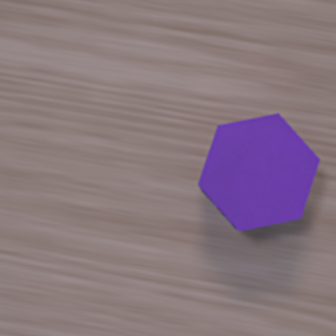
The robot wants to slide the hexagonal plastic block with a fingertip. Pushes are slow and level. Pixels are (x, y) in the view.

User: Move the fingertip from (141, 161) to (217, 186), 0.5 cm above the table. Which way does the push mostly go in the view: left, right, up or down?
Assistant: right

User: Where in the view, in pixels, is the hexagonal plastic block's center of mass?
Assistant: (255, 175)

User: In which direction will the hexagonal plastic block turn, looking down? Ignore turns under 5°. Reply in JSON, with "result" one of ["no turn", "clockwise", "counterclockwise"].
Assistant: {"result": "counterclockwise"}
